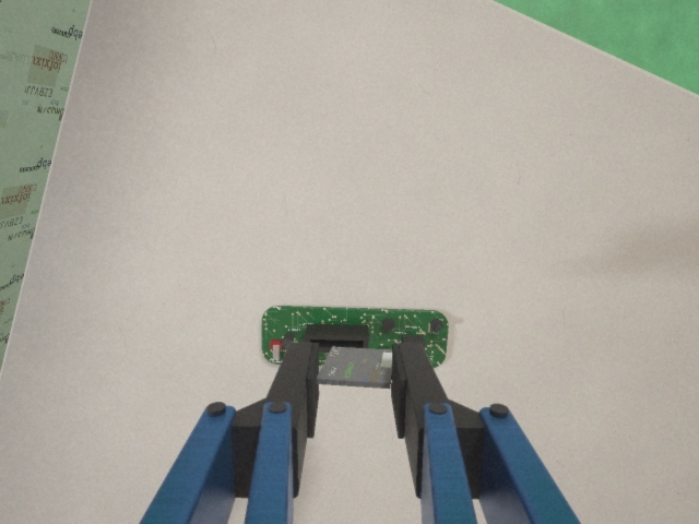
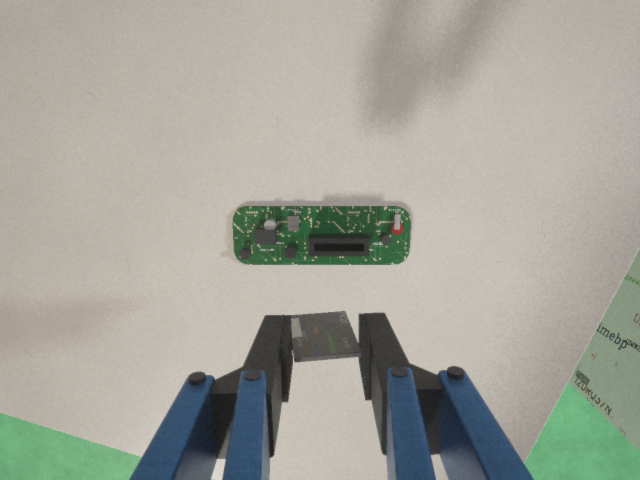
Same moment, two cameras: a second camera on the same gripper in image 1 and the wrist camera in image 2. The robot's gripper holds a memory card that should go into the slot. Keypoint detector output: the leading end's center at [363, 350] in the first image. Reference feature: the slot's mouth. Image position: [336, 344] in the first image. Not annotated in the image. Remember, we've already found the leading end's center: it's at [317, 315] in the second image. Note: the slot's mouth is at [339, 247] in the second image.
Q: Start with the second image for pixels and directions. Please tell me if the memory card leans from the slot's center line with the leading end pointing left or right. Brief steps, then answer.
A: Leading end at [317, 315]
30 mm back along its center line: [327, 354]
If it were straight, that would be at [316, 347]
The difference has a component of 10.5 px right
At about 2.81 px/mm, that's 10.5 / 2.81 = 3.7 mm
Its rear end leans asin(3.7 / 30) = 7° that way, so its leading end points left
Answer: left
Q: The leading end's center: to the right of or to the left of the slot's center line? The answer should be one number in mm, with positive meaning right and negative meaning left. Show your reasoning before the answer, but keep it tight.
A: Leading end at [317, 315], slot at [339, 247]
Gap along the axis ≈ 46.1 mm
Pushed straight in, it lands at [317, 281]
Its miss has a component of 23.5 px left
Scale that way ≈ 1.93 px/mm
Offset = 23.5 / 1.93 = 12.2 mm
Answer: -12.2
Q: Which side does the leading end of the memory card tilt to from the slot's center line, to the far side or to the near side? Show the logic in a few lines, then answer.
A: Leading end at [317, 315]
30 mm back along its center line: [327, 354]
If it were straight, that would be at [316, 347]
The difference has a component of 8.5 px to the far side
At about 2.6 px/mm, that's 8.5 / 2.6 = 3.3 mm
Its rear end leans asin(3.3 / 30) = 6° that way, so its leading end points to the near side
Answer: near side
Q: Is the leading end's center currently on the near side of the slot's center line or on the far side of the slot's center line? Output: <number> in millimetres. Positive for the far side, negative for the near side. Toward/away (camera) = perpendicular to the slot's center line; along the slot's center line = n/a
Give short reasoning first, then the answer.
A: The second image: leading end at [317, 315], slot at [339, 247]
The first image: leading end at [363, 350], slot at [336, 344]
Let g be the gap along the axis, d the offset away from the second image's camera, and s the offset to the right in the second image
s ≈ -12.2 mm
In the second image it looks 26.3 mm out along the axis: 0.23 g + 0.97 d + 0.11 s = 26.3
In the first image it looks 2.0 mm out along the axis: 0.41 g - 0.91 d + 0.09 s = 2.0
Solving: g = 46.4 mm, d = 17.5 mm
Answer: +17.5
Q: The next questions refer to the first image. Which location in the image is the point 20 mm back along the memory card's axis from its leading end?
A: [357, 369]
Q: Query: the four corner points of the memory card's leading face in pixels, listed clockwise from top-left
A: [332, 346], [394, 349], [394, 355], [332, 351]
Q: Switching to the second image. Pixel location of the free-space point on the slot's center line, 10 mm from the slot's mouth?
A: [339, 252]
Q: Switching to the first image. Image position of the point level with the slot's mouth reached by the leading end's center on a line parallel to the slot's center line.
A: [360, 309]
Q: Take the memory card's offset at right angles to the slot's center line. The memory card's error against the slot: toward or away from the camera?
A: Toward
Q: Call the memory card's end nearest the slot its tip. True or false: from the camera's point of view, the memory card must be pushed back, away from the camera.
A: True
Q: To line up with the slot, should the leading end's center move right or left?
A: left
